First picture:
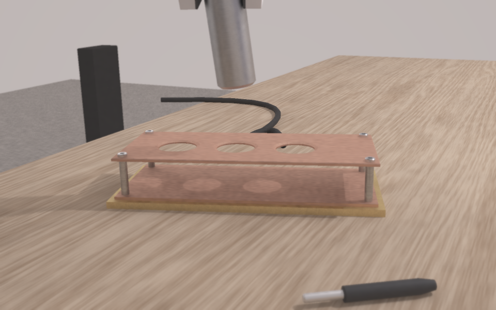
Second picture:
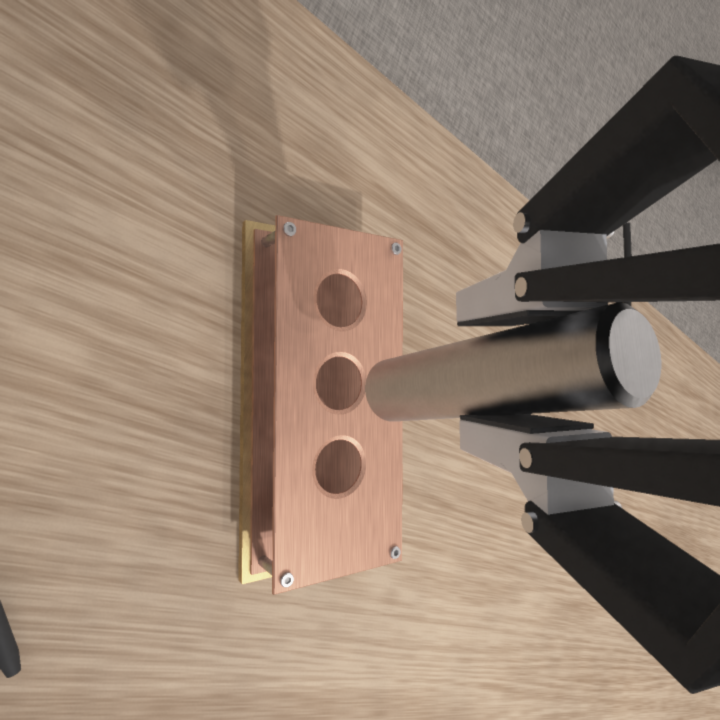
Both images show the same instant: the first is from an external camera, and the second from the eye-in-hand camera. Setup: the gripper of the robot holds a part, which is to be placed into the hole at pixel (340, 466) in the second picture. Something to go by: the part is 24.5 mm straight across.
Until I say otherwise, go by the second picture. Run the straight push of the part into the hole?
Not yet. Swing the part's tail end 6° toward the bottom of the picture and 4° further from the camera, pivoting on its leading end. Move the part 35.3 mm toward the bottom of the picture and 9.7 mm further from the camera. Then slide it straight in.
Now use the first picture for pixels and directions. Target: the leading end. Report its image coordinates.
(237, 85)
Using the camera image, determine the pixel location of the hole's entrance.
(295, 147)
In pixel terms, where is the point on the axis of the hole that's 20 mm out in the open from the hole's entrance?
(295, 116)
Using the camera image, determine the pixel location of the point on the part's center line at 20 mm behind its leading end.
(232, 54)
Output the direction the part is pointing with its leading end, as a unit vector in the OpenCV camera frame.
[0.14, 0.94, 0.30]
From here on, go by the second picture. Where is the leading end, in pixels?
(388, 390)
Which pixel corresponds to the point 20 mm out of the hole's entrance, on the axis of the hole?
(364, 474)
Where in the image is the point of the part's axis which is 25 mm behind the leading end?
(428, 384)
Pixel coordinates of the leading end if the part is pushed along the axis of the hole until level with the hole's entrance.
(336, 387)
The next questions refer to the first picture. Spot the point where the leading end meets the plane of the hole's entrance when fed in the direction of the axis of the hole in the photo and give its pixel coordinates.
(238, 147)
